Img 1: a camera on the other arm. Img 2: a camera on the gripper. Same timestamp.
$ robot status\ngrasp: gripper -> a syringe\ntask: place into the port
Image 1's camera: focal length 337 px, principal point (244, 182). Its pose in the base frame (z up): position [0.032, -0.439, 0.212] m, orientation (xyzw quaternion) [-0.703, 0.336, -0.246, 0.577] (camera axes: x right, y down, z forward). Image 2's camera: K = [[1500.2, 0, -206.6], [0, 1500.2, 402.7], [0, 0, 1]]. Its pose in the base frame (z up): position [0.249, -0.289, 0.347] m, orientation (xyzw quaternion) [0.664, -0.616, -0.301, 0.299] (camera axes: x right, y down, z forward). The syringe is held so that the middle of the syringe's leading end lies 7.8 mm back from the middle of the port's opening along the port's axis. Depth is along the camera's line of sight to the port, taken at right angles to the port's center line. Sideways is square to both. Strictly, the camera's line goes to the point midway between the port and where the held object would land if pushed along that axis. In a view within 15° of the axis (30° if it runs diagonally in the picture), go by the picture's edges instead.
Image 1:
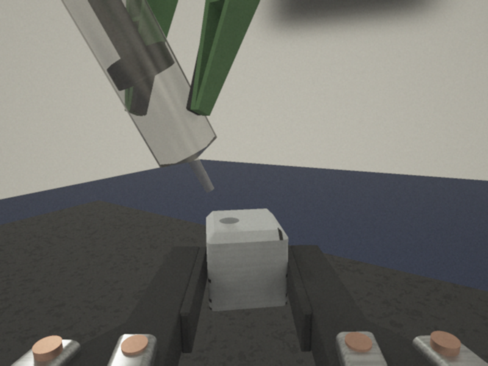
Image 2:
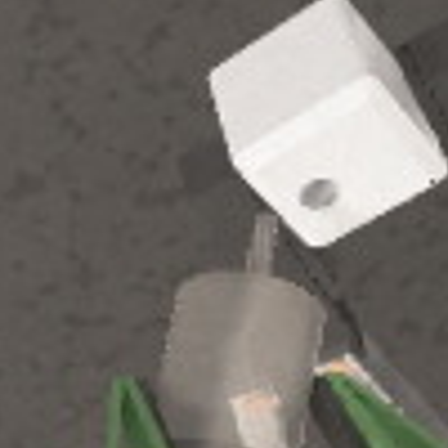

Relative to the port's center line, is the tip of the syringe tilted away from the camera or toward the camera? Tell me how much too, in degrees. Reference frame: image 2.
toward, 12°
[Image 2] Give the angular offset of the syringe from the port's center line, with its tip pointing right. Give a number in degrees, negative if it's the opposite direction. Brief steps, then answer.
Tip at (268, 218)
30 mm back along its center line: (229, 406)
If it were straight, that would be at (313, 373)
The difference has a component of 92.7 px left
At about 7.81 px/mm, that's 92.7 / 7.81 = 11.9 mm
Its tail end leans asin(11.9 / 30) = 23° that way, so its tip points right
Final answer: 23
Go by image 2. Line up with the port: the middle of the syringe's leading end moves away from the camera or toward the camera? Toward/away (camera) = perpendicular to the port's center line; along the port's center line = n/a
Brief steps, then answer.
Image 2: tip at (268, 218), port at (319, 194)
Image 1: tip at (210, 190), port at (229, 220)
Let g be the gap along the axis, d the offset away from image 2's camera, and s the offset to the right in image 2
s ≈ -7.7 mm
In image 2 it looks 0.9 mm out along the axis: 0.7 g + 0.71 d + 0.02 s = 0.9
In image 1 it looks 9.9 mm out along the axis: 0.95 g - 0.31 d - 0.08 s = 9.9
Solving: g = 7.8 mm, d = -6.2 mm
Final answer: away
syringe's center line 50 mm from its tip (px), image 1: (126, 38)
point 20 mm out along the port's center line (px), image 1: (227, 155)
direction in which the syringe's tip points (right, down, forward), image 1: [0.44, 0.85, 0.30]
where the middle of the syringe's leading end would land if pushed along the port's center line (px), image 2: (257, 182)
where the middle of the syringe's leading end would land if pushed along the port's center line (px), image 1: (210, 213)
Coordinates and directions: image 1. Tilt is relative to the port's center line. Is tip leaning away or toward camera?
away
